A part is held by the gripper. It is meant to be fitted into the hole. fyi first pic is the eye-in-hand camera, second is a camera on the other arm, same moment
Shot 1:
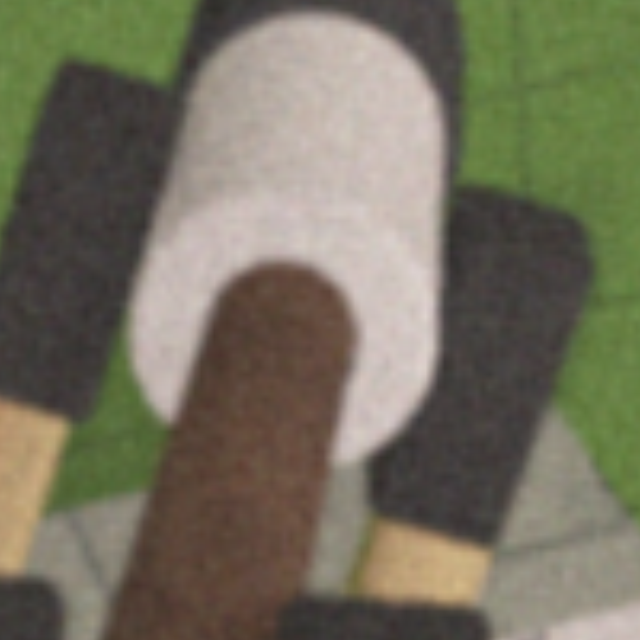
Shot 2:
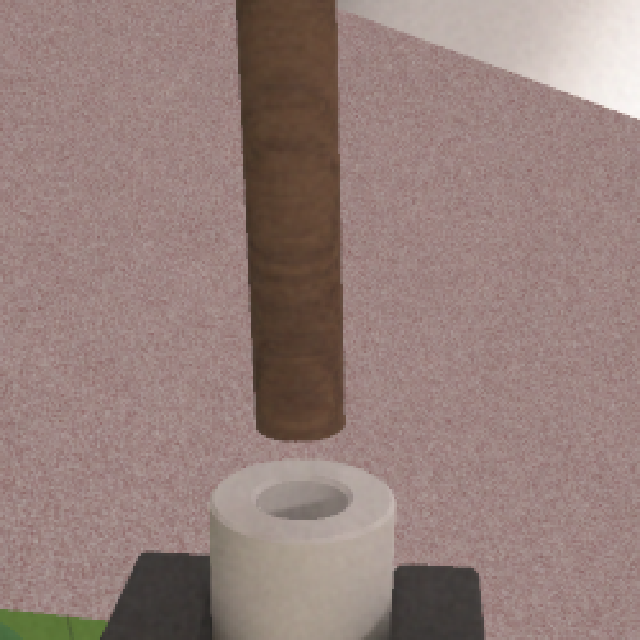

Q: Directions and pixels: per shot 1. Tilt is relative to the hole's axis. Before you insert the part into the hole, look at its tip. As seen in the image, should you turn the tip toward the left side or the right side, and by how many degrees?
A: The left side, 2.1 degrees

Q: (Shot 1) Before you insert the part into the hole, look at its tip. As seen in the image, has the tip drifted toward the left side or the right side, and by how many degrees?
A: The right side, 2.1 degrees

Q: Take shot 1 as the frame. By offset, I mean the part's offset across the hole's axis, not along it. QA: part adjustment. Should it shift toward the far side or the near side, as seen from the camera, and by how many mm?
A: Far side, 2.6 mm

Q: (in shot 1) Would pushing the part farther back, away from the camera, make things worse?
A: No
